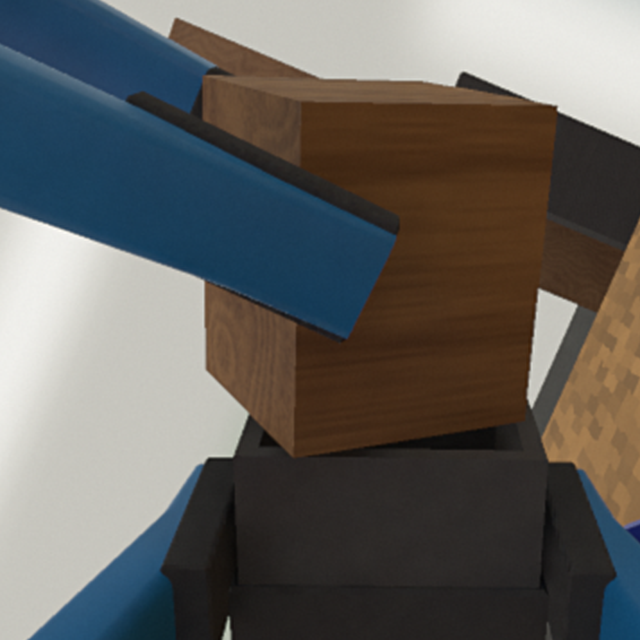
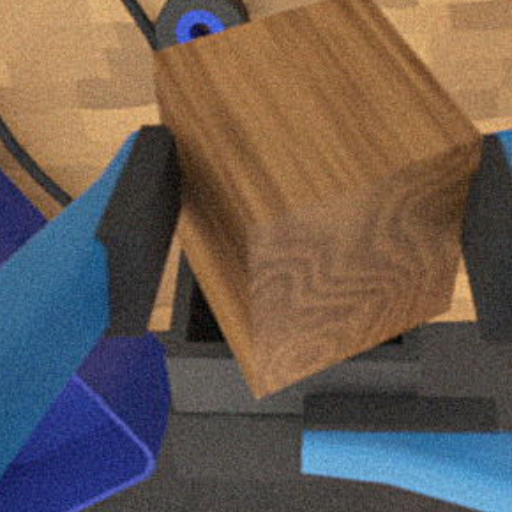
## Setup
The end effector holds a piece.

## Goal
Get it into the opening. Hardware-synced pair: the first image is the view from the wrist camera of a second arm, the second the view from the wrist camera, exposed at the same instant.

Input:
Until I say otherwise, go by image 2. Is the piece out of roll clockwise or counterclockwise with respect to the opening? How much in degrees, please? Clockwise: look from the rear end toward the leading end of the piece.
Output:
28° counterclockwise
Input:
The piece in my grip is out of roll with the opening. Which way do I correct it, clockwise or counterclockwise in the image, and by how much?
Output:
Clockwise, by 28°.
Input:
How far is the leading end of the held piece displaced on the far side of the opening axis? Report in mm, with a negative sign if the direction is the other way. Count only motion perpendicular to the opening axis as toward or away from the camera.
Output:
-6
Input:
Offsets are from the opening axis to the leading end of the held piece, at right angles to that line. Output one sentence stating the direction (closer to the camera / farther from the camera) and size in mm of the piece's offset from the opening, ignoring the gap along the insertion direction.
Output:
The piece is 6 mm closer to the camera.
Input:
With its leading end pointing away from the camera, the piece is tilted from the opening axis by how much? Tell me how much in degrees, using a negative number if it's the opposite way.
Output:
-2
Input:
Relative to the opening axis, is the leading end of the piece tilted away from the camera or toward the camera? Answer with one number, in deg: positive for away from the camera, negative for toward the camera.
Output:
-2
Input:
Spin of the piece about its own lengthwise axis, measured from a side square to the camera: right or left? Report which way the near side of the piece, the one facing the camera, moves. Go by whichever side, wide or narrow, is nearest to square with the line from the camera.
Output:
Right
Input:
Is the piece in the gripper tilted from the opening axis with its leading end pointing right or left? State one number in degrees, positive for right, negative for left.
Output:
0
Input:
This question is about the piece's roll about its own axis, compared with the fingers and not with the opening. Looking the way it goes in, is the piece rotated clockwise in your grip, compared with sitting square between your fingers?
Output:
No
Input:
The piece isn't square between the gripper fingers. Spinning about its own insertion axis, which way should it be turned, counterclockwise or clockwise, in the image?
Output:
clockwise
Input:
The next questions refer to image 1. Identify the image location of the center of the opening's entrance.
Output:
[392, 401]
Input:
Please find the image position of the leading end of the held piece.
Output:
[358, 394]
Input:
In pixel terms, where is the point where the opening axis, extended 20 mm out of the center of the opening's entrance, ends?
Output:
[393, 291]
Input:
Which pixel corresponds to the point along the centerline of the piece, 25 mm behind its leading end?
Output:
[364, 252]
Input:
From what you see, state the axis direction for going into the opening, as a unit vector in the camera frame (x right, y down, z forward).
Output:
[-0.02, 0.94, 0.35]
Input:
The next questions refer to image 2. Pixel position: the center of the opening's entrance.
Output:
[298, 251]
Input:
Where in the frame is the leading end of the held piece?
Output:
[309, 270]
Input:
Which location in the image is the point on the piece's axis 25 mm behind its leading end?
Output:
[310, 191]
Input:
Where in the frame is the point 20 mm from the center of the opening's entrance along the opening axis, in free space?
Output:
[299, 193]
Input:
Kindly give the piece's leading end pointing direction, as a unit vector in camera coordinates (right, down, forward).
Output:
[-0.05, 0.73, 0.68]
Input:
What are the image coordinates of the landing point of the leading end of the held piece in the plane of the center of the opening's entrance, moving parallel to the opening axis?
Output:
[308, 276]
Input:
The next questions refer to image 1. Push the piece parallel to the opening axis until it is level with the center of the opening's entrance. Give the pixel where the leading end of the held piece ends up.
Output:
[358, 405]
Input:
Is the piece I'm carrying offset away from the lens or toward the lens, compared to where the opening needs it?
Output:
It's offset toward the lens.
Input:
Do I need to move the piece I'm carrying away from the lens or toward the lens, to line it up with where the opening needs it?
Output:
I need to move it away from the lens.
